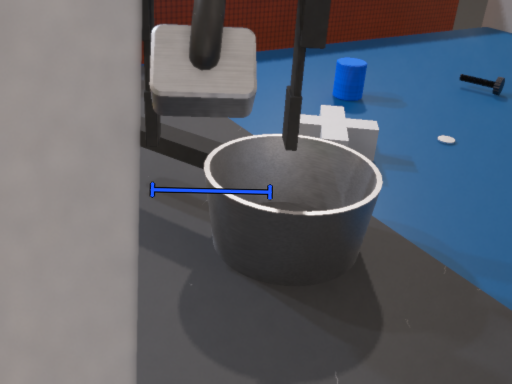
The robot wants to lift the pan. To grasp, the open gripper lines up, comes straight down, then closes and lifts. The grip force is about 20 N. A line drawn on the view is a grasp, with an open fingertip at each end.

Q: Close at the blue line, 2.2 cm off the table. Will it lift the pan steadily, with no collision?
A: No
